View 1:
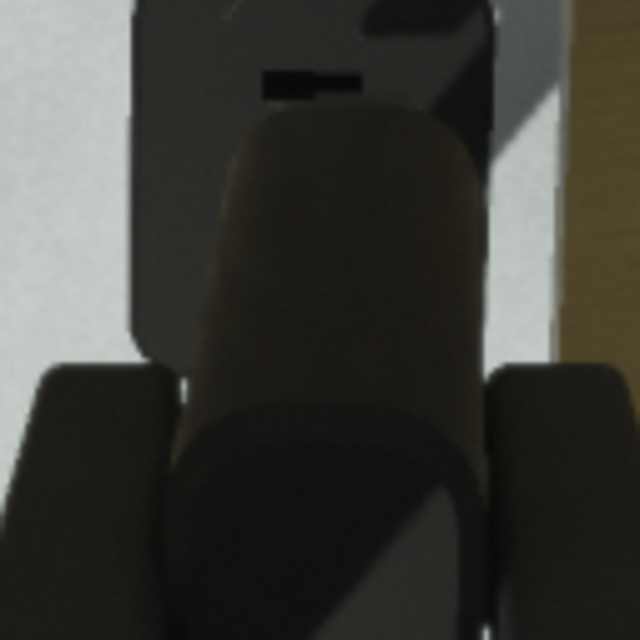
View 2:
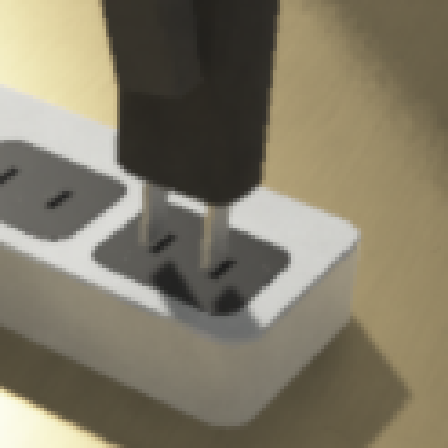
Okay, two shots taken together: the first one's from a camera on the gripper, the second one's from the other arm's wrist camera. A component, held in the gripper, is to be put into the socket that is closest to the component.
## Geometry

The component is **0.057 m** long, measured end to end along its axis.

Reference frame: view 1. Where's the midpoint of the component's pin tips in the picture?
(361, 190)
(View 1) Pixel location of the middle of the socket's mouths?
(310, 174)
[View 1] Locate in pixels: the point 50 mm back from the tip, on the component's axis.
(329, 580)
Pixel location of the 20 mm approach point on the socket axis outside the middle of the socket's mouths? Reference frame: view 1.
(305, 296)
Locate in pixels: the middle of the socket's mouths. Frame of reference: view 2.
(192, 256)
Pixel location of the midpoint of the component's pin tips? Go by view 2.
(183, 250)
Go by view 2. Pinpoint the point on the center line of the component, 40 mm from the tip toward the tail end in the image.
(197, 41)
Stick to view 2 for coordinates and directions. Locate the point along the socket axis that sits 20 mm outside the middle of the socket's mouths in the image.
(197, 160)
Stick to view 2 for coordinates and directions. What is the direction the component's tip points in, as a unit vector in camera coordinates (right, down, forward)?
[-0.06, 0.81, 0.59]
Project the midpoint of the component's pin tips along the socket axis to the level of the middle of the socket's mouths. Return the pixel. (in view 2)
(182, 266)
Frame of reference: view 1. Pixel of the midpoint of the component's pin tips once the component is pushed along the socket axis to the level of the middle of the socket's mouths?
(361, 171)
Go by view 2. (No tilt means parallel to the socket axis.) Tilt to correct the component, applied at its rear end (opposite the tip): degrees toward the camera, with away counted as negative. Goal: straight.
2°
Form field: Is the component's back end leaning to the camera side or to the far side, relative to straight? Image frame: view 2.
The back end leans 2° to the far side.
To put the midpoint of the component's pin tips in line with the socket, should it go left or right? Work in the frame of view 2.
right
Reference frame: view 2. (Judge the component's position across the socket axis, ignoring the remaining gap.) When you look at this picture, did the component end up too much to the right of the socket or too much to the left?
left
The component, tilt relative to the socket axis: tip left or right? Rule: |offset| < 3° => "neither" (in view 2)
neither
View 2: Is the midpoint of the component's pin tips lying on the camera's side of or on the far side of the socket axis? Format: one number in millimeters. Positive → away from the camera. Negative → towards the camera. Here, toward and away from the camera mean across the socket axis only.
-3.2
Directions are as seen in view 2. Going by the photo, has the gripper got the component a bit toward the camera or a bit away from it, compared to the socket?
A bit toward the camera, 3.2 mm.
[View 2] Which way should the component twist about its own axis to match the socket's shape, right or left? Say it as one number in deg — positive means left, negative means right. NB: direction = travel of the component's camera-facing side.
1
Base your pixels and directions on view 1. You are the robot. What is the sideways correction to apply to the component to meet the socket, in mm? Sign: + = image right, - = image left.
-3.5 mm
